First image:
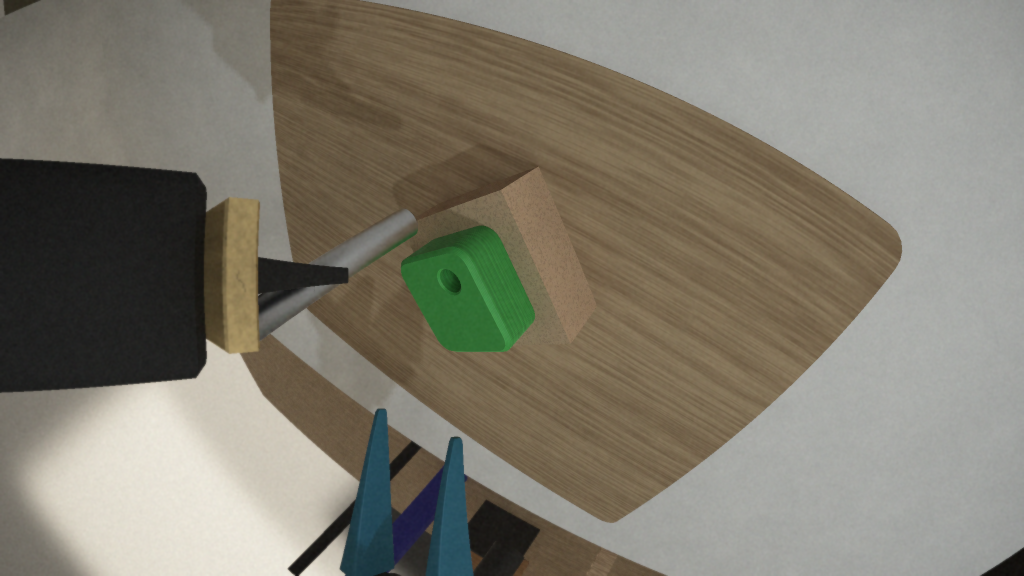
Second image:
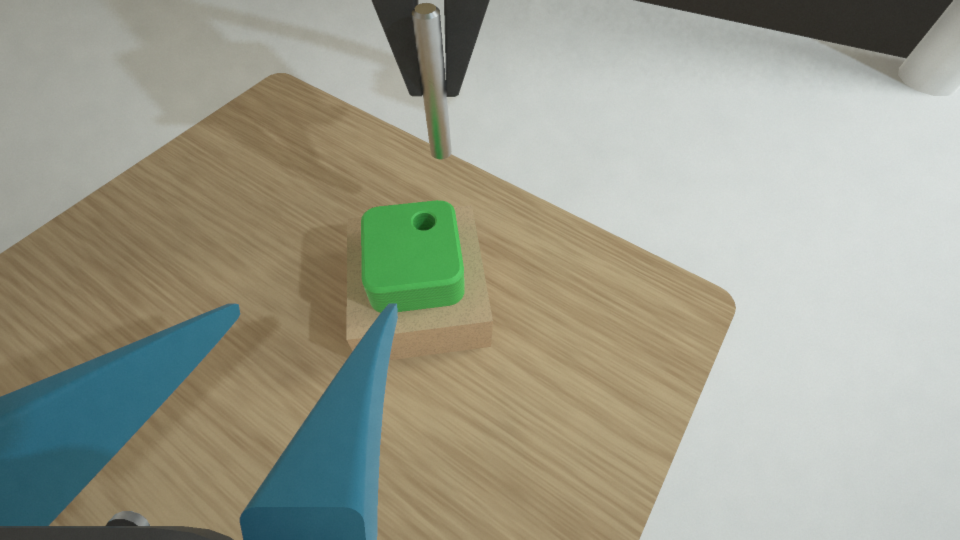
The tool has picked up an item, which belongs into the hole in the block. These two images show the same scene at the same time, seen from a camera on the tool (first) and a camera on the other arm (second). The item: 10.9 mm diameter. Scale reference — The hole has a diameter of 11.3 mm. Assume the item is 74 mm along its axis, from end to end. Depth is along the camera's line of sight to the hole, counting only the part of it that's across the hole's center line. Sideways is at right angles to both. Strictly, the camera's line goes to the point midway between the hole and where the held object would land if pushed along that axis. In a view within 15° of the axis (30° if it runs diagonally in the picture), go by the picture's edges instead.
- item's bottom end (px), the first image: (409, 220)
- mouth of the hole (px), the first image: (449, 282)
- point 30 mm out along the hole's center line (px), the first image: (399, 322)
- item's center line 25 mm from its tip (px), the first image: (356, 253)
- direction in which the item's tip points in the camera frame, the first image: [0.55, -0.50, 0.67]
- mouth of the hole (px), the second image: (423, 220)
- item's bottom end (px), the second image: (441, 153)
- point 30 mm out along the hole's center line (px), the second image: (417, 178)
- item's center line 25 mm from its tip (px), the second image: (437, 113)
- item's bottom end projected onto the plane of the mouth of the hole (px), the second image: (442, 172)
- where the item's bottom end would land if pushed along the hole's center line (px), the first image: (433, 206)
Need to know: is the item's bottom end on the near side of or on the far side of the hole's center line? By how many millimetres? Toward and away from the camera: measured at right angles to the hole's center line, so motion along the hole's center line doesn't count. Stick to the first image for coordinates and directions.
near side, 19 mm
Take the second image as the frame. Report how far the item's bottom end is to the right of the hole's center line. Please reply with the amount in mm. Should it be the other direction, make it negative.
+12
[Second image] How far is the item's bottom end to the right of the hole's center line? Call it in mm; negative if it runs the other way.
+12
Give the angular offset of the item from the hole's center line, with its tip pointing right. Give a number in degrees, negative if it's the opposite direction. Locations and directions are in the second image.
+1
